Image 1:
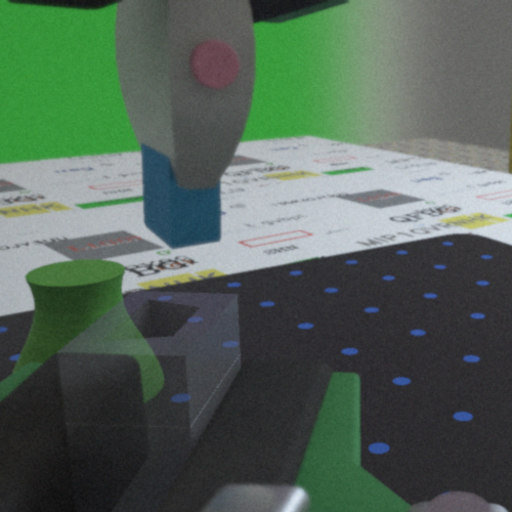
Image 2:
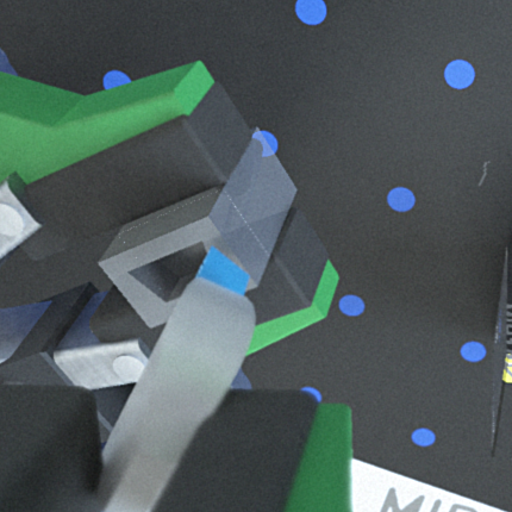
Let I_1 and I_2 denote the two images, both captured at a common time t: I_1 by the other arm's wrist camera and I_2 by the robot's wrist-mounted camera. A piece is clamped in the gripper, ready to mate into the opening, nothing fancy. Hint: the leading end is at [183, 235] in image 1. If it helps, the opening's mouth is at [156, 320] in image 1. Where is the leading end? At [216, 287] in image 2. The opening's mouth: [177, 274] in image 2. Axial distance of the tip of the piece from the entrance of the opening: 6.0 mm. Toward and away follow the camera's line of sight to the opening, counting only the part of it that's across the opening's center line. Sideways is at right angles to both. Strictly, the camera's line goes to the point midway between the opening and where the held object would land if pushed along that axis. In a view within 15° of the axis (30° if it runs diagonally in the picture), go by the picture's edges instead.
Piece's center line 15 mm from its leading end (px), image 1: [180, 77]
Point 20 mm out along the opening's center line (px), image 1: [139, 95]
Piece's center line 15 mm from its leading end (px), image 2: [181, 377]
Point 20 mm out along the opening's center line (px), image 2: [116, 387]
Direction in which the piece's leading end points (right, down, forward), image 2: [0.02, -0.57, 0.82]
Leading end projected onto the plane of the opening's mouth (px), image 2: [230, 257]
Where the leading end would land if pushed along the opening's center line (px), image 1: [187, 294]
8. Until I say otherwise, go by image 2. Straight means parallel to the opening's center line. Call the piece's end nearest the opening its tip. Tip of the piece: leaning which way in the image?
Left
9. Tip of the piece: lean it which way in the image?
Right
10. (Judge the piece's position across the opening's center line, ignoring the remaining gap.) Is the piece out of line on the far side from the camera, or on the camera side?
On the camera side, 6 mm.
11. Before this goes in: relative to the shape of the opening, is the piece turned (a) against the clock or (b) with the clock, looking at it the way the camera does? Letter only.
a
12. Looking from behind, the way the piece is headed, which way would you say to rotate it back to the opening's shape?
Clockwise.
